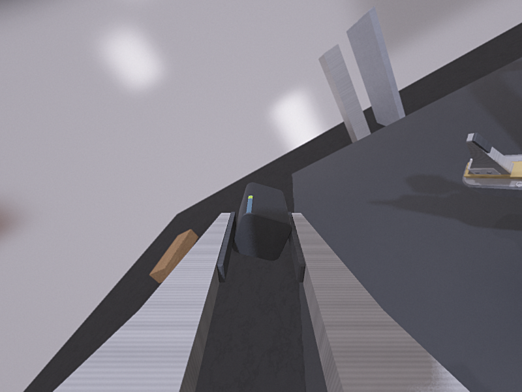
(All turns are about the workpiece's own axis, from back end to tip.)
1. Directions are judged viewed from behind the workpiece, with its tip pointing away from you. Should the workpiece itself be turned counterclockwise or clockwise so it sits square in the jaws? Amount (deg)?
Counterclockwise, 17°
